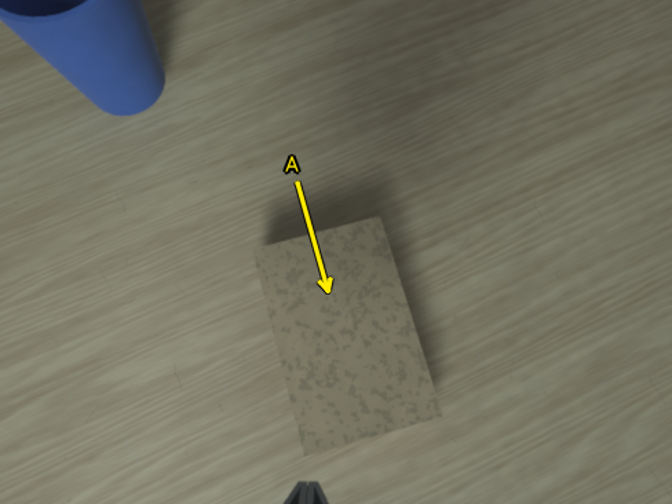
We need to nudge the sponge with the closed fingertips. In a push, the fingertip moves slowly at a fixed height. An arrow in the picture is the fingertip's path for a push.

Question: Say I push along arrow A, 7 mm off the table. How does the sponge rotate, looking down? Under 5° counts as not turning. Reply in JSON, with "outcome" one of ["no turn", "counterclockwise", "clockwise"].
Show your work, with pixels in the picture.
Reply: The push goes from (297, 182) to (328, 291).
In the picture, it goes mostly down.
The center of mass is at (343, 333).
The push's line passes through the center of mass.
Pushing down, through the center of mass, slides it with almost no turn.
Answer: {"outcome": "no turn"}
